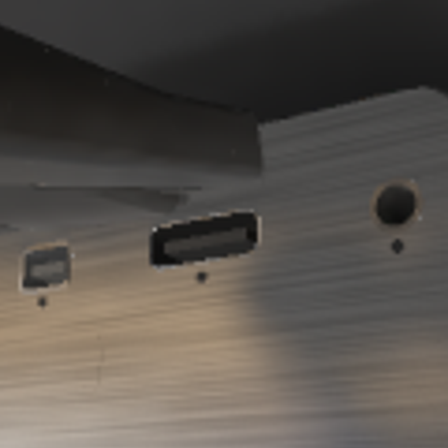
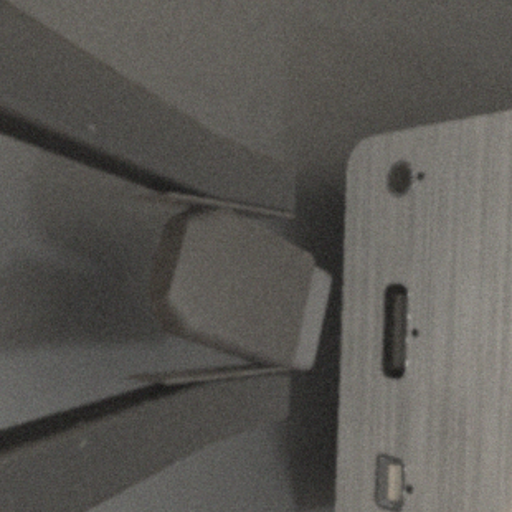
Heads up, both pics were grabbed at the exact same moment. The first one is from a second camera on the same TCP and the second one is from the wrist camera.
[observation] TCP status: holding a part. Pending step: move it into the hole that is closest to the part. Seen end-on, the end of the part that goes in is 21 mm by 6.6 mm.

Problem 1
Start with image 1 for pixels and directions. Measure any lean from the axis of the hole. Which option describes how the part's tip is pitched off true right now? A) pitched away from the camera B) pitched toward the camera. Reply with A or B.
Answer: A
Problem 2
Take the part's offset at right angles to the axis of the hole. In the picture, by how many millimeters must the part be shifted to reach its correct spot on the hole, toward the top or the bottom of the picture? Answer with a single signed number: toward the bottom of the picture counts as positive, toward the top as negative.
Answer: +1 mm
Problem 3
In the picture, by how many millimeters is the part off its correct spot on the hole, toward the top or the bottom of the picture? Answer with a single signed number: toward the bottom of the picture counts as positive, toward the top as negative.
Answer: -1 mm
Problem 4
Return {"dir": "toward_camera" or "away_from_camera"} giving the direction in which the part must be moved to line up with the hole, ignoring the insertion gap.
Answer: {"dir": "away_from_camera"}
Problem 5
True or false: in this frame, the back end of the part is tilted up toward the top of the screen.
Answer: False
